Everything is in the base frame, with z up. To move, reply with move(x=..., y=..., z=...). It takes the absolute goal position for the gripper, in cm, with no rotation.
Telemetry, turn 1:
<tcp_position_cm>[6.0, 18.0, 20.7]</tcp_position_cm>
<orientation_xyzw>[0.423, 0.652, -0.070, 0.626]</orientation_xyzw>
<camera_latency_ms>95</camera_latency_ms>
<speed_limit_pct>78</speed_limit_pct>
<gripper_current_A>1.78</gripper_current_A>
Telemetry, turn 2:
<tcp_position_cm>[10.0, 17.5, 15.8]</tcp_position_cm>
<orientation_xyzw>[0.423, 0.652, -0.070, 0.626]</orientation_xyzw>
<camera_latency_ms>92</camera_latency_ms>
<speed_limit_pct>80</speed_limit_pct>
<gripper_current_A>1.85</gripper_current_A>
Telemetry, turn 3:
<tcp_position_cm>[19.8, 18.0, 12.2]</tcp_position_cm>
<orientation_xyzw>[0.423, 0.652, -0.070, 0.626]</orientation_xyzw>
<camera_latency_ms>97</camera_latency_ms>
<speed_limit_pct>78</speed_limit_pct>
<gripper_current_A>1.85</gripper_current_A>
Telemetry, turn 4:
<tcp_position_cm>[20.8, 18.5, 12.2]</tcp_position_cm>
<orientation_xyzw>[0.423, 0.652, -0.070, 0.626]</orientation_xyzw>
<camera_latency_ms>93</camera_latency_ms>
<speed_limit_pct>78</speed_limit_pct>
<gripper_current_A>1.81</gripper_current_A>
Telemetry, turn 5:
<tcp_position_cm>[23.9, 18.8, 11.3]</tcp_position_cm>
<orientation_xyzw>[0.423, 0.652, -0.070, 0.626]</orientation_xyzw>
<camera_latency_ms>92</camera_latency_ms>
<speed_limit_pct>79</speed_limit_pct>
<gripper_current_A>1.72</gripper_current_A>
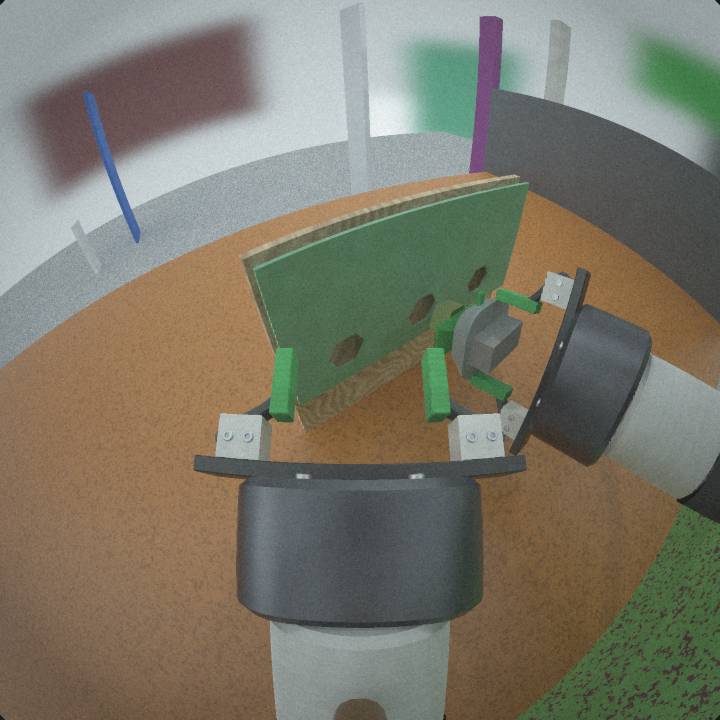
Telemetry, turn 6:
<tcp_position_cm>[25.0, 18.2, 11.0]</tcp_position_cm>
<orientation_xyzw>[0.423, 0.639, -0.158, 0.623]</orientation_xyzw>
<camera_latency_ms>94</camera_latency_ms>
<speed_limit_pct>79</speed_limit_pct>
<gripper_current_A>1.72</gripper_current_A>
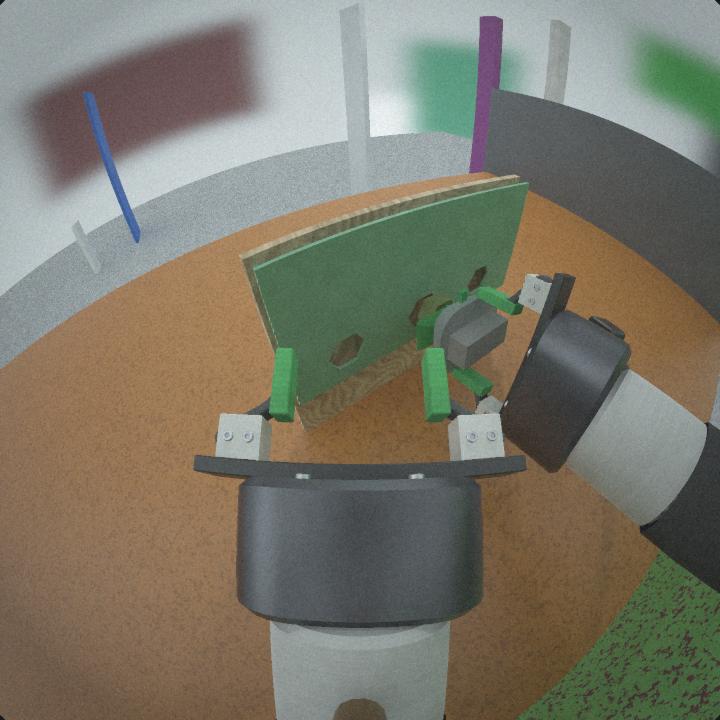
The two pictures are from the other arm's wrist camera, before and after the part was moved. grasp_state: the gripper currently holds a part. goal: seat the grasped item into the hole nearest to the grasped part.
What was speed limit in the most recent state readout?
79%

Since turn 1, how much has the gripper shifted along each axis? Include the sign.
[19.0, 0.2, -9.7]

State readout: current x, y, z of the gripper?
[25.0, 18.2, 11.0]
